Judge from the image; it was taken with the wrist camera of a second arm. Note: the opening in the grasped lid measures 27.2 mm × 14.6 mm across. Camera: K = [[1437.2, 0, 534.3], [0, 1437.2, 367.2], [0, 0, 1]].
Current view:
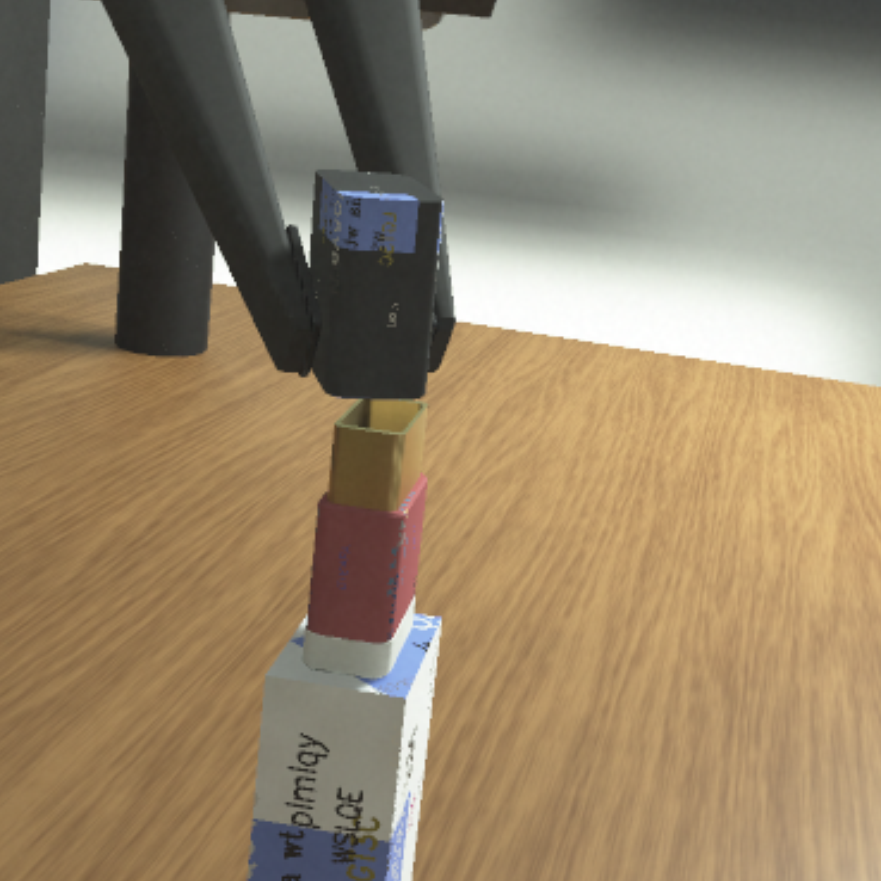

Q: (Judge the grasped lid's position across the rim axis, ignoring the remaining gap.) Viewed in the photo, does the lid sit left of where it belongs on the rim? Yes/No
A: Yes

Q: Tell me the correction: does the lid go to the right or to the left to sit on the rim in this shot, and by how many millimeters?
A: To the right, 4.5 millimeters

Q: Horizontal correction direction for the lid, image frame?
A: right

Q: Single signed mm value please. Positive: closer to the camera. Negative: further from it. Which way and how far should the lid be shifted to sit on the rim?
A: -14.5

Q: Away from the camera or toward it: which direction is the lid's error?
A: Toward the camera.

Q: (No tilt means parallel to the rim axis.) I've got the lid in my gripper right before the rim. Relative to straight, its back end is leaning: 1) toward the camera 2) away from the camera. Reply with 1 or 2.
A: 1
